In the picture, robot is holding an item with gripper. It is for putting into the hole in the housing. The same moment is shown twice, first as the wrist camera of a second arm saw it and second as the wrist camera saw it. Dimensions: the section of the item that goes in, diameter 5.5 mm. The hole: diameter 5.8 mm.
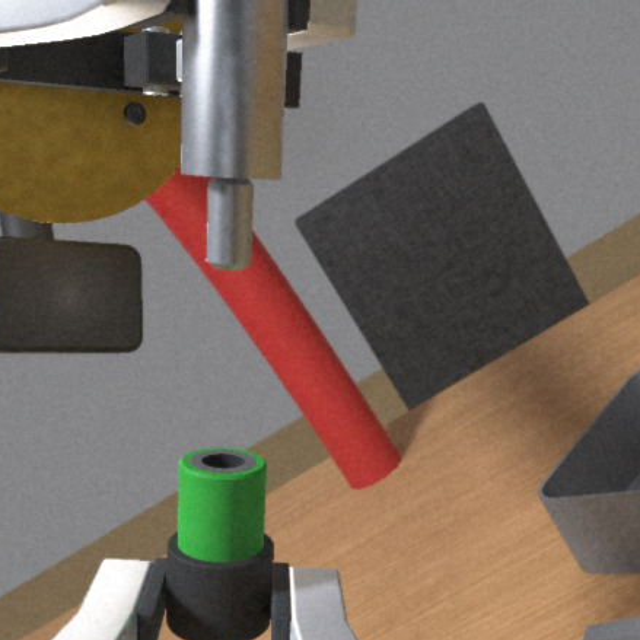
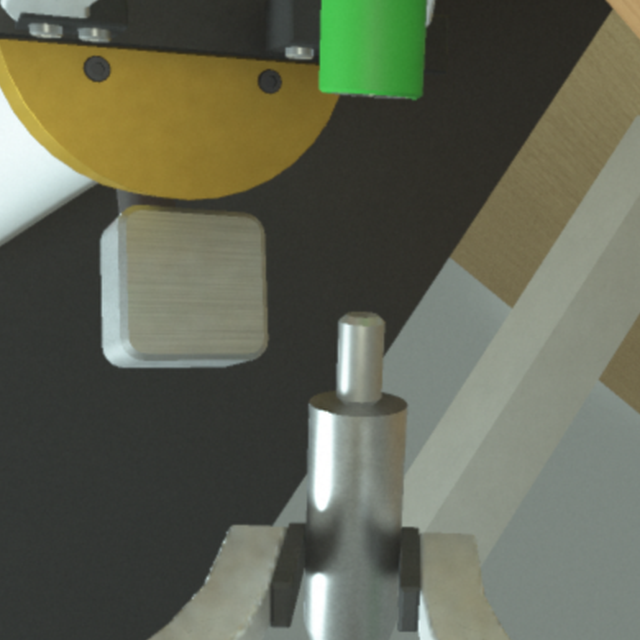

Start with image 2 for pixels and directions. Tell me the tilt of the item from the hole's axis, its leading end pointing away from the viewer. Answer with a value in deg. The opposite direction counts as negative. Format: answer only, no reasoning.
0.0
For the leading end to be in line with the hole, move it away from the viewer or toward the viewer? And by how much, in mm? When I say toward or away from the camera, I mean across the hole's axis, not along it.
0 mm
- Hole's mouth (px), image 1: [223, 461]
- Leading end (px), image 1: [228, 268]
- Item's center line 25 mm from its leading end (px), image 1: [234, 50]
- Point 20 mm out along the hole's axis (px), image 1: [227, 312]
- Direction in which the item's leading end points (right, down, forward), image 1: [-0.06, 0.95, 0.31]
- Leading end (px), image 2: [362, 314]
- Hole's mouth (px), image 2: [370, 95]
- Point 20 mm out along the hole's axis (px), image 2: [364, 269]
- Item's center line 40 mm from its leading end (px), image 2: [350, 617]
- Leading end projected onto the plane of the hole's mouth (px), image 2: [370, 95]
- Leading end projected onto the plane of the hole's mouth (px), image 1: [223, 461]
